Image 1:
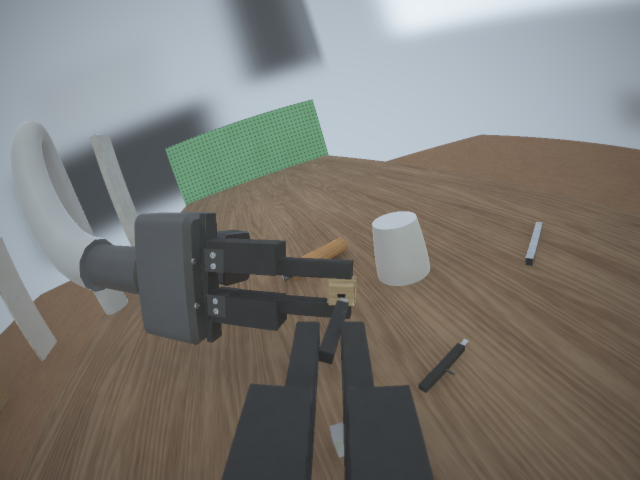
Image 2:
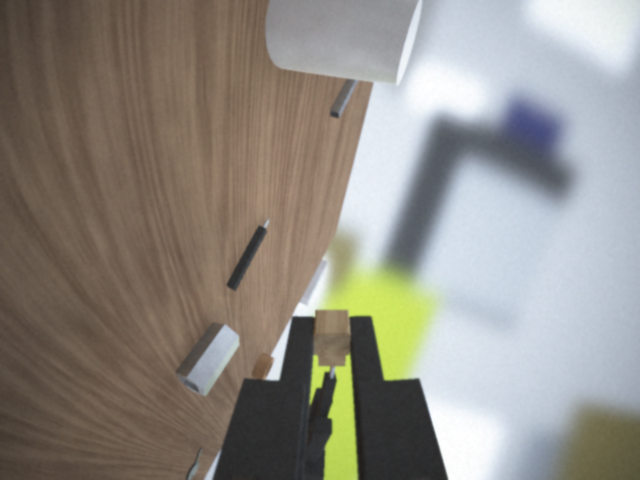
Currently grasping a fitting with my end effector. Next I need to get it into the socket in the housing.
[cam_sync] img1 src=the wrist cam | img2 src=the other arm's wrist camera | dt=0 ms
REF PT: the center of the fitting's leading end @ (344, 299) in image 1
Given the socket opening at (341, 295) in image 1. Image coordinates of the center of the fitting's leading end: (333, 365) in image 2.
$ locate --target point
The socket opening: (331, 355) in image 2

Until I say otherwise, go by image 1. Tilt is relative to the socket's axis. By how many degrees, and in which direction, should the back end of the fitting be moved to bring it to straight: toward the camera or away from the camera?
9°, toward the camera
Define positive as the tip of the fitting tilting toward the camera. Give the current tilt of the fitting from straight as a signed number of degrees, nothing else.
9
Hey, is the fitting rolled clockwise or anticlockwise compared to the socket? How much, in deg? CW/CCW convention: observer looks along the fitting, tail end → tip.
Can't tell exactly from this view: probably between 16° clockwise and 18° anticlockwise. A closer look or another angle would help.
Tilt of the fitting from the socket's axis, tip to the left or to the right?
Right
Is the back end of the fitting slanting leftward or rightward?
It slants leftward.
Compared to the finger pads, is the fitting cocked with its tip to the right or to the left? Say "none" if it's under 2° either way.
Right
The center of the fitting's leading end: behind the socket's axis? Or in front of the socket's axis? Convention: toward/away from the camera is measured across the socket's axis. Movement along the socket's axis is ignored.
In front
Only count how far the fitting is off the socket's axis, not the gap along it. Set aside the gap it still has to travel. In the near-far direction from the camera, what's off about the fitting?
It's too near the camera.
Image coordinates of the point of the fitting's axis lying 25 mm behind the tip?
(337, 319)
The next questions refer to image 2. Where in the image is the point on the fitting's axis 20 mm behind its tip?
(327, 389)
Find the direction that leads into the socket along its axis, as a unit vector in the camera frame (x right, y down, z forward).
[-0.02, -0.91, -0.42]
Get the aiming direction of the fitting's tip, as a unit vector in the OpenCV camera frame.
[0.13, -0.94, -0.32]
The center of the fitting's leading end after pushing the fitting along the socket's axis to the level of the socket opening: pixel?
(333, 353)
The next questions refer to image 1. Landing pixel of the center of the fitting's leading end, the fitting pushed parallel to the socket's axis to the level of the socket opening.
(344, 295)
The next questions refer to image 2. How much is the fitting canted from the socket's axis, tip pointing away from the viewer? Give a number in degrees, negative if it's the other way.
6
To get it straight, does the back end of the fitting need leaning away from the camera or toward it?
Away from the camera
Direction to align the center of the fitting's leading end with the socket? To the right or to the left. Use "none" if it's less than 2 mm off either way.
none
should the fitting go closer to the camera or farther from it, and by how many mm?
closer to the camera, 1.9 mm
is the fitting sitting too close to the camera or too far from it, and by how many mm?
too far from the camera, 1.9 mm
